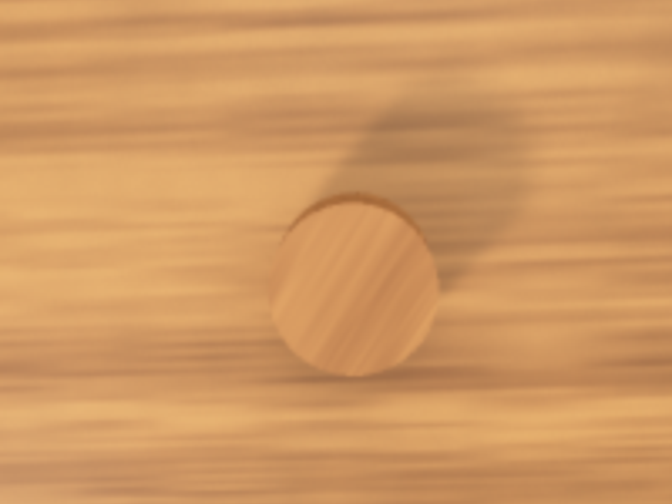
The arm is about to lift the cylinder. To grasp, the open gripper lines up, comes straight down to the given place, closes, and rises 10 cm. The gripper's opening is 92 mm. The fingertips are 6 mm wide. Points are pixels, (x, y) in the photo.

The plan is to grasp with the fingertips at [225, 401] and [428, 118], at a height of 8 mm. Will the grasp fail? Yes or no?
No
